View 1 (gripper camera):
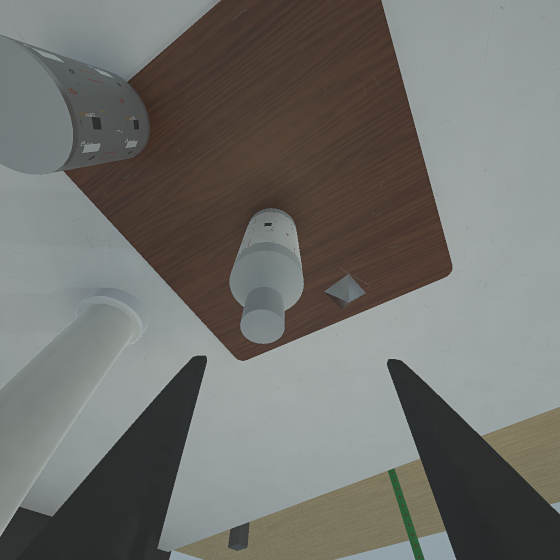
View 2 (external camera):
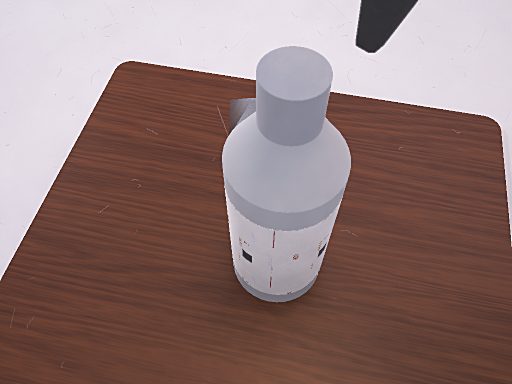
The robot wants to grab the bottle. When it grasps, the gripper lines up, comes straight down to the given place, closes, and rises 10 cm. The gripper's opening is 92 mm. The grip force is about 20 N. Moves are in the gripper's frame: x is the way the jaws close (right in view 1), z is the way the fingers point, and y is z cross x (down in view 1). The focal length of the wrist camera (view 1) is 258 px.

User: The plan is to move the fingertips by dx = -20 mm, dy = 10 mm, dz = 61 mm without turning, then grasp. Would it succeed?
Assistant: Yes

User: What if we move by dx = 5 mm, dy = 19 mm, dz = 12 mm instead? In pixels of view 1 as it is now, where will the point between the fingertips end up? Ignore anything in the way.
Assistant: [303, 367]

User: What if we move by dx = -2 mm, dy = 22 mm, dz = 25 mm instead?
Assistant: [290, 354]
